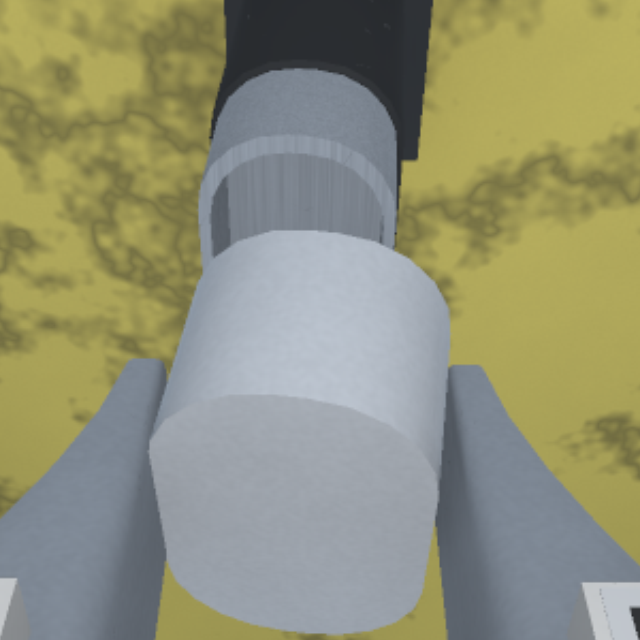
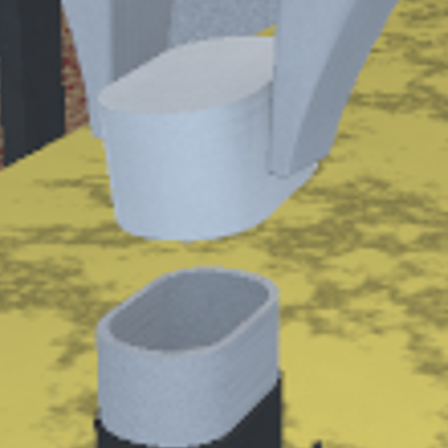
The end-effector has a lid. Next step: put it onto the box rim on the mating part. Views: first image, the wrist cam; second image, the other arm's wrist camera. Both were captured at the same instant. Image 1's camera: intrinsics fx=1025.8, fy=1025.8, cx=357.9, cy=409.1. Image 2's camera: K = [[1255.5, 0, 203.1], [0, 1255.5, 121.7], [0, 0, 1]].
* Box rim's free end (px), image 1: [296, 271]
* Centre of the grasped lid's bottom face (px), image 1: [321, 373]
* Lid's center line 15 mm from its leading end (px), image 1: [300, 491]
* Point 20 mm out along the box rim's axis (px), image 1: [282, 387]
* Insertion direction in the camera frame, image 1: [0.03, -0.71, 0.71]
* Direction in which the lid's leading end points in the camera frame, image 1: [0.11, -0.77, 0.63]
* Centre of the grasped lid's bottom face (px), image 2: [219, 190]
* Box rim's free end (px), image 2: [190, 308]
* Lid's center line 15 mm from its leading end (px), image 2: [208, 100]
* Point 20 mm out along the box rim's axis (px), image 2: [189, 192]
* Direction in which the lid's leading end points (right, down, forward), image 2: [0.12, 0.94, 0.32]
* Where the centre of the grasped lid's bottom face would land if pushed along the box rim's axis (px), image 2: [220, 307]
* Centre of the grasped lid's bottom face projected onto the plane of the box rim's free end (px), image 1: [332, 256]
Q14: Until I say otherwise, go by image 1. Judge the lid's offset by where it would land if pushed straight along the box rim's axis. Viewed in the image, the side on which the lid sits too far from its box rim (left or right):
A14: Right
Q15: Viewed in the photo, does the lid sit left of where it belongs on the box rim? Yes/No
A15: No
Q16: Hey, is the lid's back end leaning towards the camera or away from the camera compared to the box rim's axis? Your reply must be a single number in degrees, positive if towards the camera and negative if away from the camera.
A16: -5.7
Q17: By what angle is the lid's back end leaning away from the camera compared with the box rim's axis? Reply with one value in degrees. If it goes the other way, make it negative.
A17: 5.7
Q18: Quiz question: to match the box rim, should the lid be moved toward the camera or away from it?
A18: Away from it
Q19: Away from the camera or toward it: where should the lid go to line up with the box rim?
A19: Away from it
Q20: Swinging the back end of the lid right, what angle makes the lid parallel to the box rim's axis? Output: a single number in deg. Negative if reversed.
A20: 3.7
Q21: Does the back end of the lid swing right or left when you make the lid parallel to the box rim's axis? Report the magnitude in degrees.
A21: Right, 3.7 degrees
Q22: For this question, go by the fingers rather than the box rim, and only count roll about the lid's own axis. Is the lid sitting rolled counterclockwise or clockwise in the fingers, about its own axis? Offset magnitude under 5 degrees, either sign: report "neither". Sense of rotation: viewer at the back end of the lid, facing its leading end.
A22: neither
